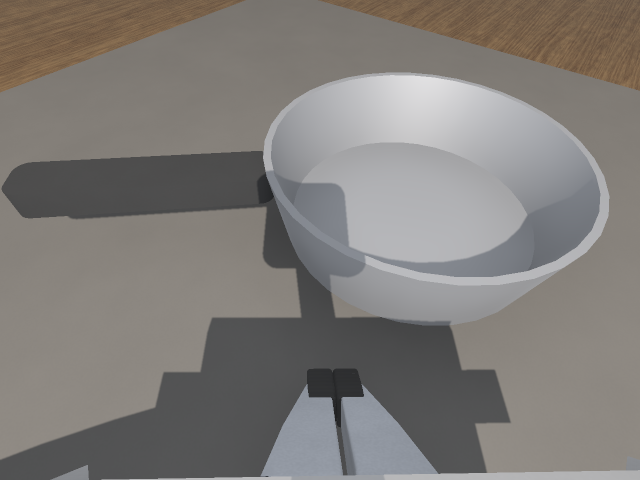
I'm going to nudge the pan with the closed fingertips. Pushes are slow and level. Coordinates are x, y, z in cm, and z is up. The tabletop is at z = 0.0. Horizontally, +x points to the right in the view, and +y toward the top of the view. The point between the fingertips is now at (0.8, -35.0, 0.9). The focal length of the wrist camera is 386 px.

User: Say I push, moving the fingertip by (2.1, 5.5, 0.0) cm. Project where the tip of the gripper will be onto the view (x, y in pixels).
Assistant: (374, 265)

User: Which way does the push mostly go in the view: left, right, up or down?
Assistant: up

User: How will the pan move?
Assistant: It slides along with almost no turn.

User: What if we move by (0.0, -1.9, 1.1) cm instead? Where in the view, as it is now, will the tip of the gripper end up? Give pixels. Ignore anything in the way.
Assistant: (335, 428)
